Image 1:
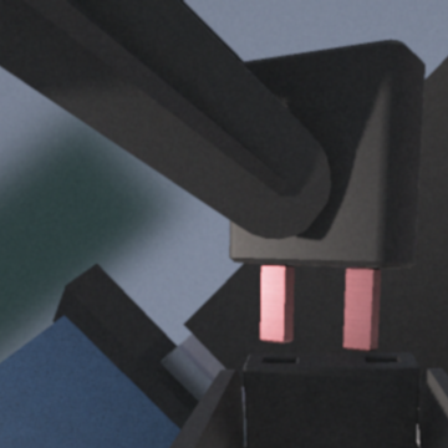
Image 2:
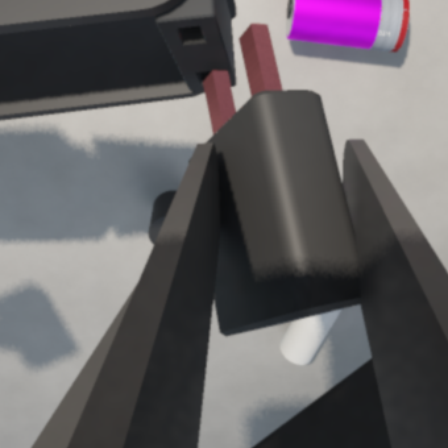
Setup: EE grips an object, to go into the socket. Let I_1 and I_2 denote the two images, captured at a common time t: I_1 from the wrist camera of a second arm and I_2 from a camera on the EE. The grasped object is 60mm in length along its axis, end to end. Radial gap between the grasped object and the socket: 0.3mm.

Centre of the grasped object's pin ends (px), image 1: x=317, y=345
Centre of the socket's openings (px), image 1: x=331, y=359
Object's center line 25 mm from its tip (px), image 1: x=320, y=232
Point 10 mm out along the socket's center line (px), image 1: x=331, y=313
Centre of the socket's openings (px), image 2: x=200, y=58
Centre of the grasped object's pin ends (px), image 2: x=232, y=53
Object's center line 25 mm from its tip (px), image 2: x=254, y=158
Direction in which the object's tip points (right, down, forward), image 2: [-0.22, -0.94, 0.25]
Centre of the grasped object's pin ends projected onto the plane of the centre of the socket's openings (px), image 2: x=232, y=48
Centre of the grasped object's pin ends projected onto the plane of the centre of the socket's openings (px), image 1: x=317, y=351

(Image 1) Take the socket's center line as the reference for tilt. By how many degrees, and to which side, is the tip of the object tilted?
2° to the left

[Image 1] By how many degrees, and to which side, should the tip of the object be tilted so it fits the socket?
2° to the right

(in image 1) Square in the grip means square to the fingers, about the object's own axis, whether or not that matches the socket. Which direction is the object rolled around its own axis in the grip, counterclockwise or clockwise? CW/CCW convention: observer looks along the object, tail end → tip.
Clockwise

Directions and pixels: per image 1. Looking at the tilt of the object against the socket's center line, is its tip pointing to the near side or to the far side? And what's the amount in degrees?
7° to the near side

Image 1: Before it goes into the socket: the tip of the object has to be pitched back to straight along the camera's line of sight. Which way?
Away from the lens

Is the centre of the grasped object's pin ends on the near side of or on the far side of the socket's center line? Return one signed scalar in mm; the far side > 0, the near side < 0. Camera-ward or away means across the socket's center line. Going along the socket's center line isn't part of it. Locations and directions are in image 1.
7.6

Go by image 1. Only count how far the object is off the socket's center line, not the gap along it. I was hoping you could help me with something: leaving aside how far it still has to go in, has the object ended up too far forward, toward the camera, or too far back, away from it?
back

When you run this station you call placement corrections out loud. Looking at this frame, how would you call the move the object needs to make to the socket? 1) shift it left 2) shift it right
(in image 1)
2

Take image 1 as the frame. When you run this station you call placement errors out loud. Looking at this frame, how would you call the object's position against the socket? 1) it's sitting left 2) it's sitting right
1

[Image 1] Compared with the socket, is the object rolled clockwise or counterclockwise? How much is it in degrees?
30° clockwise
